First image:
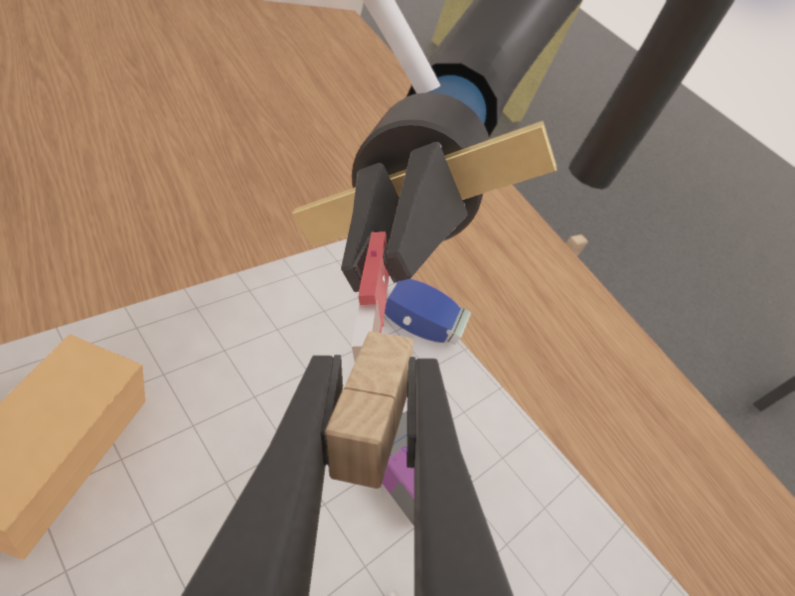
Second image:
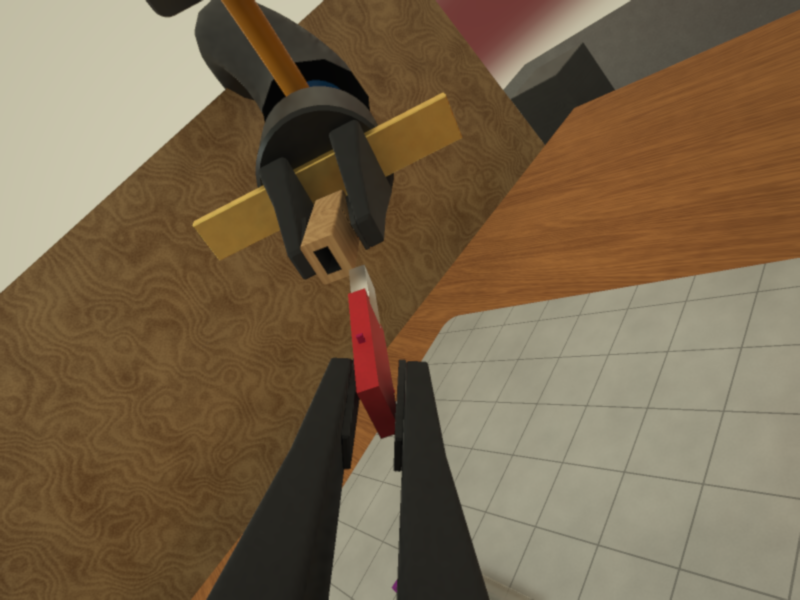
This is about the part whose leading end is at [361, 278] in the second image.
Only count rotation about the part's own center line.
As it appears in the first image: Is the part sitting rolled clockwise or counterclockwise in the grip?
clockwise

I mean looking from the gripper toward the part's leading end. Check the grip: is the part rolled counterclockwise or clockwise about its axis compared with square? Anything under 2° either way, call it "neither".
counterclockwise

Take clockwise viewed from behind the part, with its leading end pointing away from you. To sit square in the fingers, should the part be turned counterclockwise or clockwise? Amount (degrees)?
clockwise, 19.4°

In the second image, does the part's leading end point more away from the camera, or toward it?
away

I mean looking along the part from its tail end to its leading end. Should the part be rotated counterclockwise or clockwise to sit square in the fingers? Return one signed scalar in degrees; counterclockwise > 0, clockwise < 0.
-19.4
